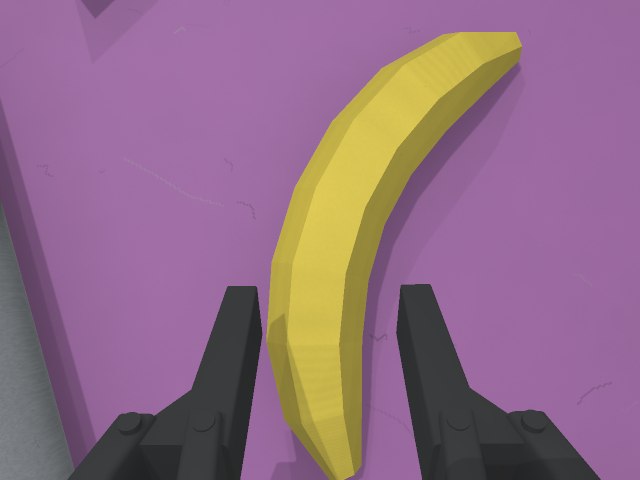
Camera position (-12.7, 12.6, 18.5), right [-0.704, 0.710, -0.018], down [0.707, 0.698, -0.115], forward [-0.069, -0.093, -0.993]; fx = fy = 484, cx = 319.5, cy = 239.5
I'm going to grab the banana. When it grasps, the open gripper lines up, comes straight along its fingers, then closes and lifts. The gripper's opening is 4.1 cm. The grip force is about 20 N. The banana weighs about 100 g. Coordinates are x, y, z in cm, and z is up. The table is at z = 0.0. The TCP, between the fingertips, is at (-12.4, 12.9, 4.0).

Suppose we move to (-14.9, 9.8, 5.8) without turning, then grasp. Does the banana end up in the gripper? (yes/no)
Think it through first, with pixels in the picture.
Open fingertips: (237, 163) and (389, 161)
Their height above the table: 5.8 cm
Way in: clear.
Between the pads: nothing. They close 2.9 cm short of it.
Answer: no

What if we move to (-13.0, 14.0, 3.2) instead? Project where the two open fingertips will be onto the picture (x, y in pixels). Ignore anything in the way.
(300, 322) and (432, 320)

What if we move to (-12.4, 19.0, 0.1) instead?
(391, 426) and (504, 426)

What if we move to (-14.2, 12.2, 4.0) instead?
(285, 252) and (422, 251)

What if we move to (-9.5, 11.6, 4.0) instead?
(160, 350) and (298, 349)

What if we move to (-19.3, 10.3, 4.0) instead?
(361, 93) and (494, 91)

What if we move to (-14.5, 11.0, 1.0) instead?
(277, 230) and (389, 228)

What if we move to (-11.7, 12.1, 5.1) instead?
(216, 311) and (365, 310)
